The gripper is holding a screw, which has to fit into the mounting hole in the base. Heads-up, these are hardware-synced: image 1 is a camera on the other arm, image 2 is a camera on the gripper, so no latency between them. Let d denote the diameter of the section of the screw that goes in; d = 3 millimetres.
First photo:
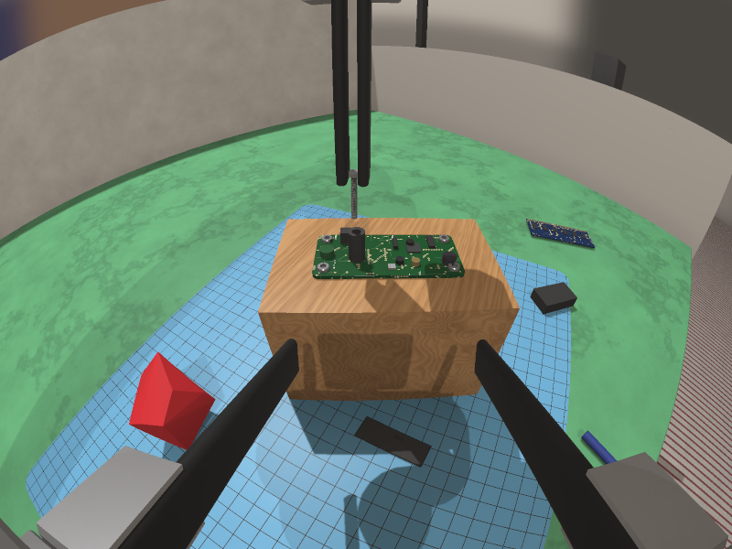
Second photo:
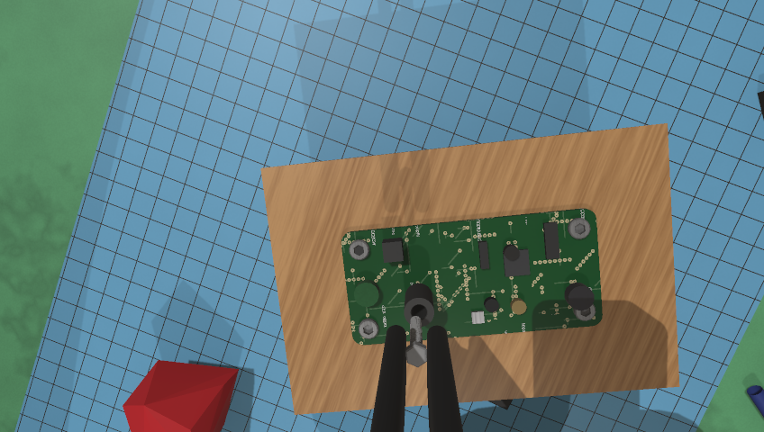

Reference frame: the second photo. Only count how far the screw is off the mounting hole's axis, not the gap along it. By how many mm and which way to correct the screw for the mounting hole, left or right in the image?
1 mm right
